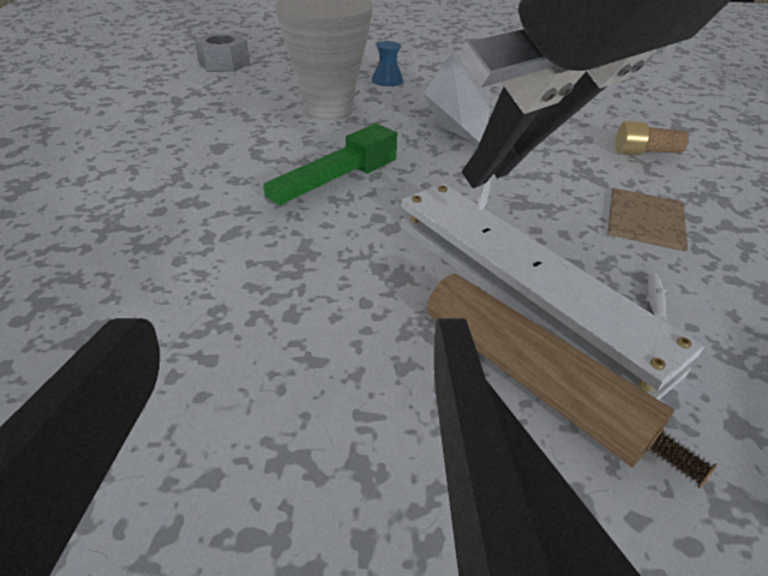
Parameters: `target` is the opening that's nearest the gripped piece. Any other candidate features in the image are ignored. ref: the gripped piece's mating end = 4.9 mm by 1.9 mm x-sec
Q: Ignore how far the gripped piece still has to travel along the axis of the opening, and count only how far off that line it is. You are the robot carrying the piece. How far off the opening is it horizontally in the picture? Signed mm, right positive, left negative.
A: -4.2 mm
